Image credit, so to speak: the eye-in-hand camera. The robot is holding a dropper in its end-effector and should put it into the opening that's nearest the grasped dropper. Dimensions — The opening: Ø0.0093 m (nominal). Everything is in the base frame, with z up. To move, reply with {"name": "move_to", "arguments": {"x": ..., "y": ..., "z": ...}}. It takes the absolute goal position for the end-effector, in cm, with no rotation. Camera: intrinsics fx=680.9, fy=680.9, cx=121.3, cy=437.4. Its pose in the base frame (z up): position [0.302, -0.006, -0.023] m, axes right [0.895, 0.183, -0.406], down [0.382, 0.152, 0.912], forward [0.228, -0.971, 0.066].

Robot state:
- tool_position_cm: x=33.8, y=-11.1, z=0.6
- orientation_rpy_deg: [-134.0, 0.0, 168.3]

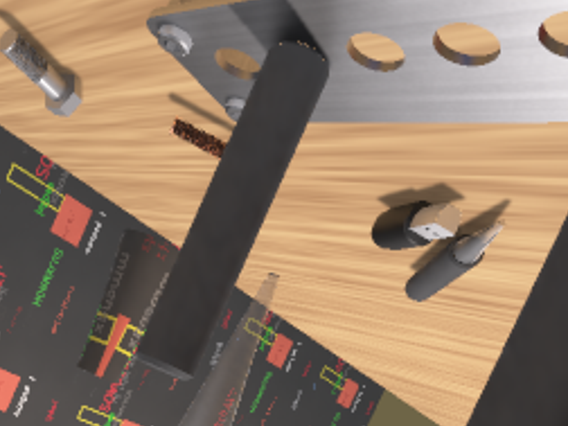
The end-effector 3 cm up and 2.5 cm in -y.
{"name": "move_to", "arguments": {"x": 33.8, "y": -13.6, "z": 3.6}}

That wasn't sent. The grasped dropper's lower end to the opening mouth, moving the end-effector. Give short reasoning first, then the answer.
Now at x=33.8, y=-11.1, z=0.6
Move by x=0.0, y=0.0, z=-3.7
x: 33.8 + 0.0 = 33.8
y: -11.1 + 0.0 = -11.1
z: 0.6 - 3.7 = -3.1
Final answer: {"name": "move_to", "arguments": {"x": 33.8, "y": -11.1, "z": -3.1}}

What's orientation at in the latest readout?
[-134.0, 0.0, 168.3]
